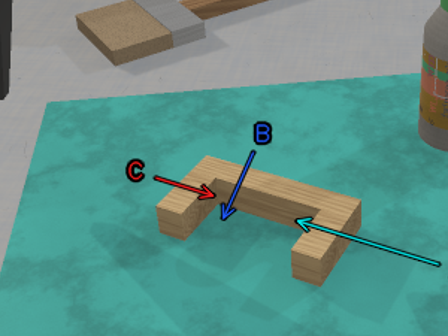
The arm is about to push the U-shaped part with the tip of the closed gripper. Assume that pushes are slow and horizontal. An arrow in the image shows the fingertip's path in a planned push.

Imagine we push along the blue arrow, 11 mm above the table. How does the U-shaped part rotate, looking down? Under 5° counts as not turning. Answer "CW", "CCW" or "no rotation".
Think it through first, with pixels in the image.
The push goes from [253, 152] to [223, 217].
In the image, it goes mostly down.
The center of mass is at [265, 209].
The push's line passes left of the center of mass.
Pushing down, left of the center of mass, turns it counterclockwise.
Answer: CCW
